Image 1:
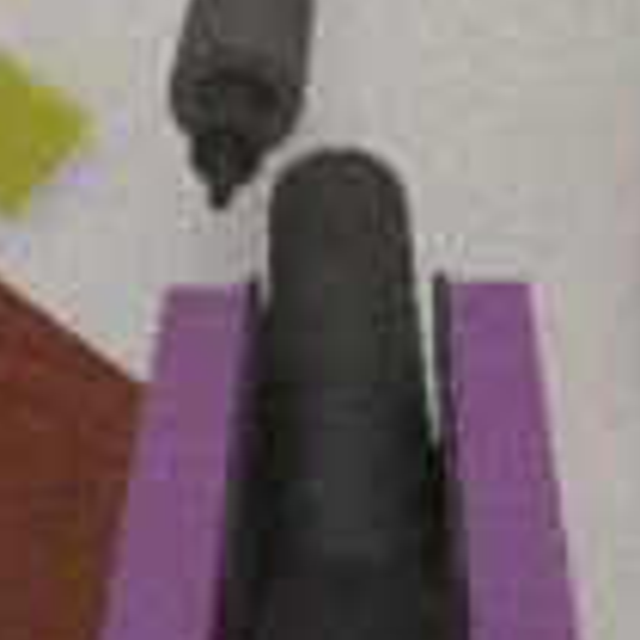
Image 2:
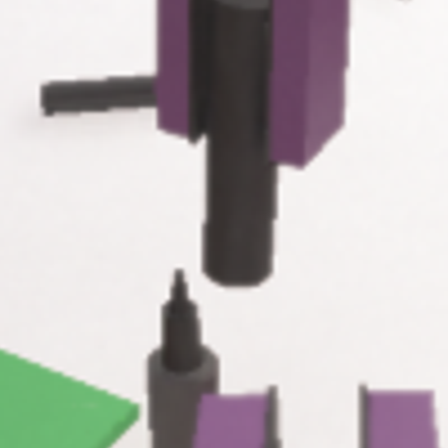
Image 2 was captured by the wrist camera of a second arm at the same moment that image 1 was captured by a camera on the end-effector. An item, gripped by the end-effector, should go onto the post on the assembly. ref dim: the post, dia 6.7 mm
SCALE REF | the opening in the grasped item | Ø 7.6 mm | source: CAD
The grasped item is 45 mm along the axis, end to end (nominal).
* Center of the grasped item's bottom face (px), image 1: (339, 206)
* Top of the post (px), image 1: (218, 199)
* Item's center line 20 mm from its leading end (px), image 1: (344, 360)
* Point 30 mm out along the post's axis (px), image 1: (178, 439)
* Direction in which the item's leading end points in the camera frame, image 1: [-0.06, -0.49, 0.87]
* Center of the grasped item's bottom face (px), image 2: (237, 269)
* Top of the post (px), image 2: (178, 272)
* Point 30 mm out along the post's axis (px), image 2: (173, 95)
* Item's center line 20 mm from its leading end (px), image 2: (242, 153)
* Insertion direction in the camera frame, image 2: [-0.05, 0.80, 0.59]
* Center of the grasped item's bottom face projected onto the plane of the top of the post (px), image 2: (237, 285)
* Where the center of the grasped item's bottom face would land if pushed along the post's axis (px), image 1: (340, 187)
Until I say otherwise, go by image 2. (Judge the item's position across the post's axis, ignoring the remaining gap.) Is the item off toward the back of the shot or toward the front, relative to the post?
Toward the front
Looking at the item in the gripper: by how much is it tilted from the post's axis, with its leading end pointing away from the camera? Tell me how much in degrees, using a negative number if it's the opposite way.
1
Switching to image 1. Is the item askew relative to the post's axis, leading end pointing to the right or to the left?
Left
